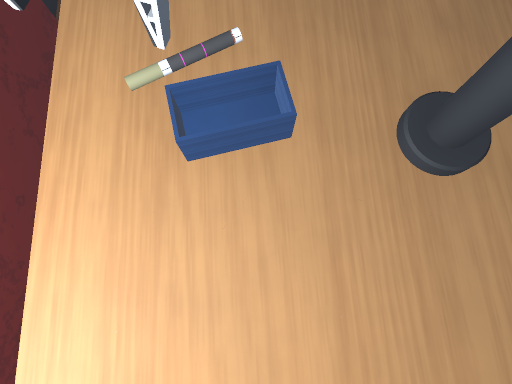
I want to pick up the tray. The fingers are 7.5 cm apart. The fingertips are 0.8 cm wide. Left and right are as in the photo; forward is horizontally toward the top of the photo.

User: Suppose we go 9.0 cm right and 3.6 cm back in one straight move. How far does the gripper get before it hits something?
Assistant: All the way
